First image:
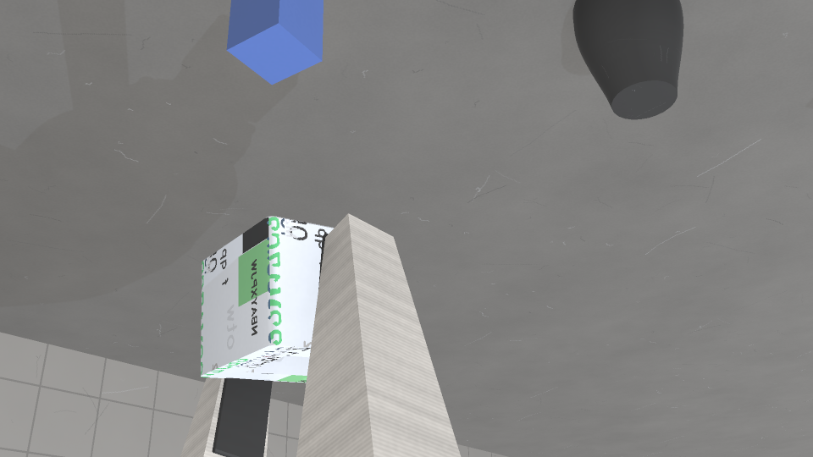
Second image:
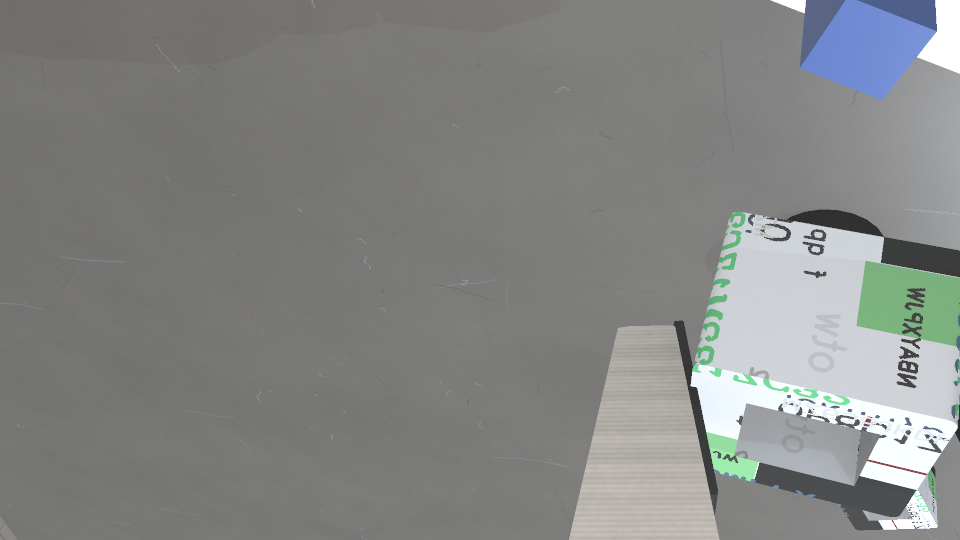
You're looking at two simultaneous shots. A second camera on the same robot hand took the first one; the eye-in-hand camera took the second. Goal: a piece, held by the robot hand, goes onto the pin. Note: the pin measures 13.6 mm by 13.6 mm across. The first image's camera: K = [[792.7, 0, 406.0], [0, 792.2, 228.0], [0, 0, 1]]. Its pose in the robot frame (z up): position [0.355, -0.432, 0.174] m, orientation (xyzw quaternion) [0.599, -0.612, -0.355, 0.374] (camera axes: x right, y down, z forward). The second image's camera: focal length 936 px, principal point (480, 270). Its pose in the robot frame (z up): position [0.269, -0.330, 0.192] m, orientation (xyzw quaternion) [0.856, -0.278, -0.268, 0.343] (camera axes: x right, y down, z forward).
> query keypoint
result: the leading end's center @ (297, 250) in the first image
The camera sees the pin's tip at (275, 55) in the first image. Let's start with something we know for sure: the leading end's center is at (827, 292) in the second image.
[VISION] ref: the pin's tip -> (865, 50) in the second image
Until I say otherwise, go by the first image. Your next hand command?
Tilt the piece's rear end 4 deg left and 7 deg toward the camera, pivoting on its leading end. Roll it 19 deg clockwise, as seen from its rear end. Shift the piece 5.9 mm left and 6.1 mm toward the camera. Then guide it straight on.
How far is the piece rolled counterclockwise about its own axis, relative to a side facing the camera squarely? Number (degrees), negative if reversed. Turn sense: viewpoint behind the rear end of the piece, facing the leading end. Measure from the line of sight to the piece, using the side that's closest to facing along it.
-31
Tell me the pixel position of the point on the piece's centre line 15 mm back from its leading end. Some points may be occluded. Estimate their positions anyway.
(299, 328)
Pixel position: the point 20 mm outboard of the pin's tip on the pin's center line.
(270, 137)
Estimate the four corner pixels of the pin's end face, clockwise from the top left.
(226, 50), (278, 23), (322, 61), (271, 85)
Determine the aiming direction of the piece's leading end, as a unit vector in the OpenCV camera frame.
[-0.08, -0.93, 0.35]
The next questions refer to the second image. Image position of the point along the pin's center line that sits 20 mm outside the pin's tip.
(863, 139)
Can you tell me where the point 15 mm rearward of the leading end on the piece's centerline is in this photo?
(810, 394)
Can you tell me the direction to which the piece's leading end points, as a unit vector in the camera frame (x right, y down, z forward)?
[0.32, -0.79, 0.52]
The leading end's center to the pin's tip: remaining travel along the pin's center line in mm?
40.8 mm
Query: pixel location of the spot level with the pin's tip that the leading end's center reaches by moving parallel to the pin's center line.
(837, 93)
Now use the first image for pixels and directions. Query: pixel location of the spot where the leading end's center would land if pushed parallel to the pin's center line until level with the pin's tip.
(303, 76)
